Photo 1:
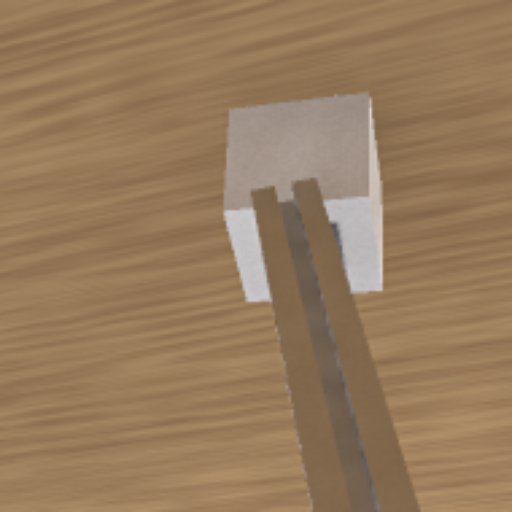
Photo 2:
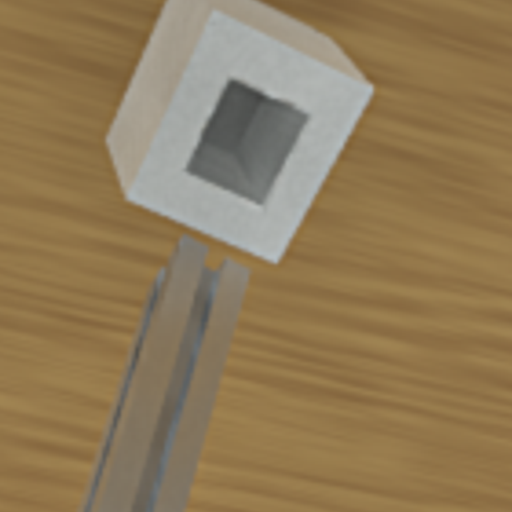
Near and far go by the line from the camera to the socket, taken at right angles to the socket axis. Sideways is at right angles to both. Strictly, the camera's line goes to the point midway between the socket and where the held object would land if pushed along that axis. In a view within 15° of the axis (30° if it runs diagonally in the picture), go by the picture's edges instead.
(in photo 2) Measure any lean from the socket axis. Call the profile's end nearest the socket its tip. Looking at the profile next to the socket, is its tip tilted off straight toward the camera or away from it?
Its tip is tilted off toward the camera.
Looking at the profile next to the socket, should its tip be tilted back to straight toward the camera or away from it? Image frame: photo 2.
Its tip should be tilted back away from the camera.
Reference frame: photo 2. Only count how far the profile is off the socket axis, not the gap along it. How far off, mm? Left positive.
12.3 mm
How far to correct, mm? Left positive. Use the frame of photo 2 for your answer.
-12.3 mm
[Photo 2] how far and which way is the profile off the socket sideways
12.3 mm left
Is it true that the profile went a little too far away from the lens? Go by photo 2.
Yes
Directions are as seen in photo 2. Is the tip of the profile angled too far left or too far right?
Too far right
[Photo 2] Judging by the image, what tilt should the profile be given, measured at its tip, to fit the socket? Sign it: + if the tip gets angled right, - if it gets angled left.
-26.4°
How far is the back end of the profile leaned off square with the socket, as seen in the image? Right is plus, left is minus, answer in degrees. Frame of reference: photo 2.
-26.4°
